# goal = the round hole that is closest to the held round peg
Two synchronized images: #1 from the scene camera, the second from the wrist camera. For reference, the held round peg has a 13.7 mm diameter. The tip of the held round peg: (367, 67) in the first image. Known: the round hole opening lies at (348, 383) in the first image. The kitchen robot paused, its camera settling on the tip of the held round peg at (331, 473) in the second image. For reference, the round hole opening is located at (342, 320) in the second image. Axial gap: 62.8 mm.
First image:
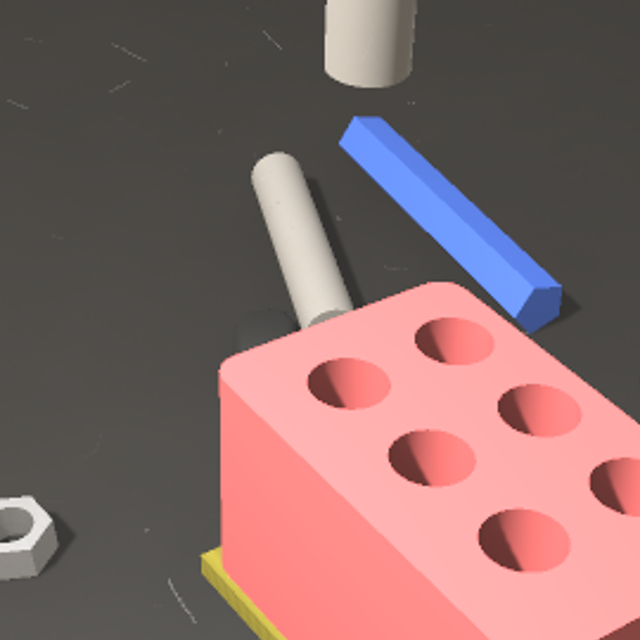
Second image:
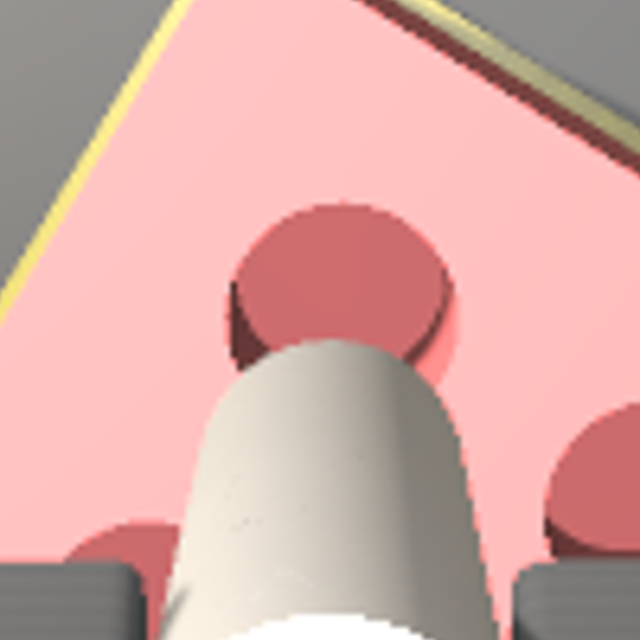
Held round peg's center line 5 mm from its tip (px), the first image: (369, 36)
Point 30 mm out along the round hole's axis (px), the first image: (357, 244)
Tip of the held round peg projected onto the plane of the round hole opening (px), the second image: (330, 320)
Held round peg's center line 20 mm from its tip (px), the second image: (330, 543)

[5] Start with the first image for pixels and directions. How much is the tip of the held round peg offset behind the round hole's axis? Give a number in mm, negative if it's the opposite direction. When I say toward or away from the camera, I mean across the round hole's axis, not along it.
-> -0.7

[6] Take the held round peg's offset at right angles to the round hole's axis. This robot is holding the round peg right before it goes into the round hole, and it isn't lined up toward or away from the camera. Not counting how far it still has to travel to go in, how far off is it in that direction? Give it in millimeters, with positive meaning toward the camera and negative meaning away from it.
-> +0.7 mm
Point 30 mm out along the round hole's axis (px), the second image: (343, 382)
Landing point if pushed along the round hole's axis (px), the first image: (347, 385)
